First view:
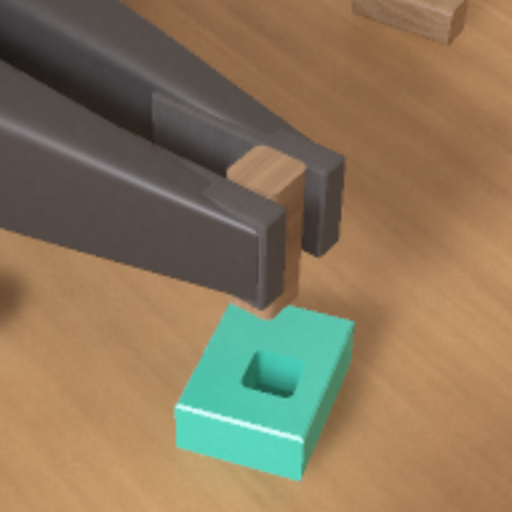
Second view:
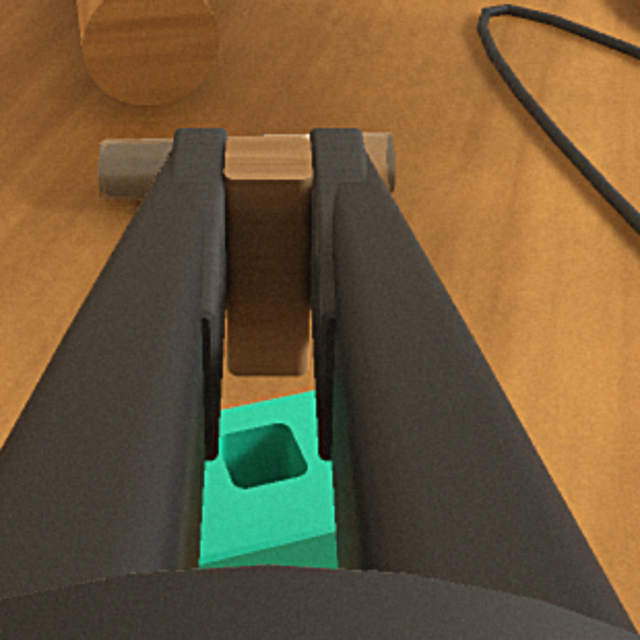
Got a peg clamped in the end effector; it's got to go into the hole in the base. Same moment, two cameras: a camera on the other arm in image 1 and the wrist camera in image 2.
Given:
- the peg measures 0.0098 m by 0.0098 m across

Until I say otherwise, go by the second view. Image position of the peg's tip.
[268, 349]
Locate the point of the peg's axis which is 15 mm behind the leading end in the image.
[268, 246]
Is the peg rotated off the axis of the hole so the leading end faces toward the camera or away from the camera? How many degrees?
0.3° away
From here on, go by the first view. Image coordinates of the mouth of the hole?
[273, 373]
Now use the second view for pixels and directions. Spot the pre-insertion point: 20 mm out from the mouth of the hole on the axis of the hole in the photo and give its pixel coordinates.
[262, 329]
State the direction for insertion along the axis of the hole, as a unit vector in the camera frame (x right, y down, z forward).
[0.00, 0.92, 0.40]
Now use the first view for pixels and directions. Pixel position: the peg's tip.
[263, 295]
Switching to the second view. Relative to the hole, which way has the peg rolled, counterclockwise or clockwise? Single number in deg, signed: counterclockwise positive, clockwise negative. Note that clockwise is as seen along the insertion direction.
-17.3
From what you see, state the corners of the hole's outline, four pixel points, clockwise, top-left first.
[214, 436], [287, 420], [311, 473], [235, 491]
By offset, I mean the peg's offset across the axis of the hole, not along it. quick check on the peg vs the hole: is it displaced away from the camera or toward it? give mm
toward the camera, 2.4 mm
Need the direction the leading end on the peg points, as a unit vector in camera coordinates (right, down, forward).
[0.00, 0.92, 0.40]
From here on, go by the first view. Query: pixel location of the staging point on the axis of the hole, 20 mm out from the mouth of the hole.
[277, 294]
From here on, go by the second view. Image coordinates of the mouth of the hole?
[262, 454]
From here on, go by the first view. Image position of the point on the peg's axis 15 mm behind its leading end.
[264, 228]
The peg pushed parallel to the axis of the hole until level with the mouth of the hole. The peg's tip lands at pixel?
[260, 370]
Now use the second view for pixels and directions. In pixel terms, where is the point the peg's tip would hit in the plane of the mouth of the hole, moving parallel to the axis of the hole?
[267, 468]
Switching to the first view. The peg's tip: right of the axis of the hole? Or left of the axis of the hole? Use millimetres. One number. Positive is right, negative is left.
-2.4
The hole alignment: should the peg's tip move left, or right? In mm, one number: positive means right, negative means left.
+2.4
